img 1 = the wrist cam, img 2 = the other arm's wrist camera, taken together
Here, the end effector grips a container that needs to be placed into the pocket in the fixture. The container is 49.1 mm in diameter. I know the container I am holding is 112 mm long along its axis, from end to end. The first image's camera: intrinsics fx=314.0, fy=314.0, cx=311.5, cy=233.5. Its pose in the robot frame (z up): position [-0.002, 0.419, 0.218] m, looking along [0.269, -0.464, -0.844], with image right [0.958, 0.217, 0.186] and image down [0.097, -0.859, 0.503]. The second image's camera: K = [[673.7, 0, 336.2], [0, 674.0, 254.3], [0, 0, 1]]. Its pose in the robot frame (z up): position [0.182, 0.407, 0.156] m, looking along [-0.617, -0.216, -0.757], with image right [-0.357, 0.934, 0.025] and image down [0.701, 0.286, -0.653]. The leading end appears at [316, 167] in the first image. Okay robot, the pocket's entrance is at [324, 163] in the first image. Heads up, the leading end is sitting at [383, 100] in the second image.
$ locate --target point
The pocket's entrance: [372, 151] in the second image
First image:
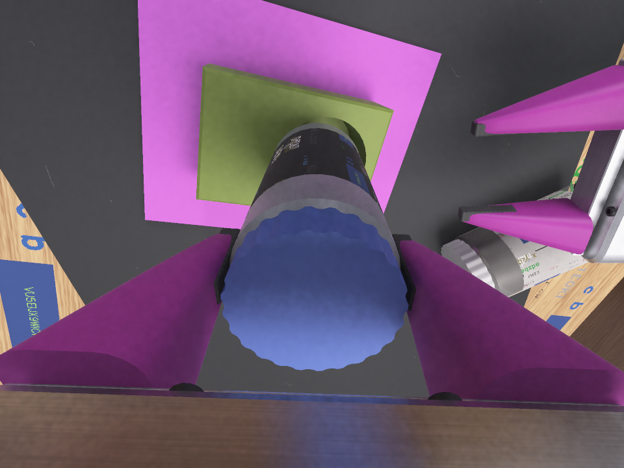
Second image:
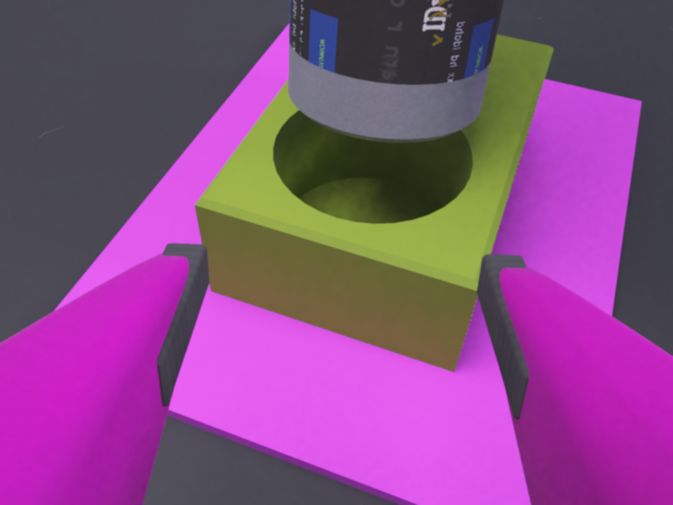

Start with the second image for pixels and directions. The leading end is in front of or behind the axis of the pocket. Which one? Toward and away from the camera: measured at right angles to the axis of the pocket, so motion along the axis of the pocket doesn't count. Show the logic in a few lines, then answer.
The second image: leading end at [383, 100], pocket at [372, 151]
The first image: leading end at [316, 167], pocket at [324, 163]
Let g be the gap along the axis, d the offset away from the second image's camera, and s the offset to the right in the second image
s ≈ 1.7 mm
In the second image it looks 13.1 mm out along the axis: 0.76 g + 0.65 d = 13.1
In the first image it looks -5.0 mm across the axis (right is positive): -0.85 d + 0.53 s = -5.0
Solving: g = 11.3 mm, d = 6.9 mm
So: Behind
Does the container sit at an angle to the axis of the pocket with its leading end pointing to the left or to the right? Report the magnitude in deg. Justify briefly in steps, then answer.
Leading end at [383, 100]
20 mm back along its center line: [392, 22]
If it were straight, that would be at [390, 29]
The difference has a component of 1.7 px to the right
At about 4.25 px/mm, that's 1.7 / 4.25 = 0.4 mm
Its tail end leans asin(0.4 / 20) = 1° that way, so its leading end points to the left
So: Left, 1°
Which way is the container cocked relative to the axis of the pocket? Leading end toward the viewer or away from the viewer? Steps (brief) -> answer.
If it were straight, the container would be seen about 54° from end-on
It's seen about 66° from end-on
Its tail end leans 66 - 54 = 12° away from the viewer, so its leading end points toward the viewer
So: Toward
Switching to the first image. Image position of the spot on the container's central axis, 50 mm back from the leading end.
[315, 205]
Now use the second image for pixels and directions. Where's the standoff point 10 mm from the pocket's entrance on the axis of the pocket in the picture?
[375, 120]
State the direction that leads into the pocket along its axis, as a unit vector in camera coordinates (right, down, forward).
[-0.02, 0.65, 0.76]
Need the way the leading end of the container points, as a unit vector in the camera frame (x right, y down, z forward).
[-0.06, 0.79, 0.61]
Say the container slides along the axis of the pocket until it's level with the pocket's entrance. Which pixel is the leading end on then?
[380, 135]
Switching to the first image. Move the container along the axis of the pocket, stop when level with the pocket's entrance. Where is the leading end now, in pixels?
[312, 161]
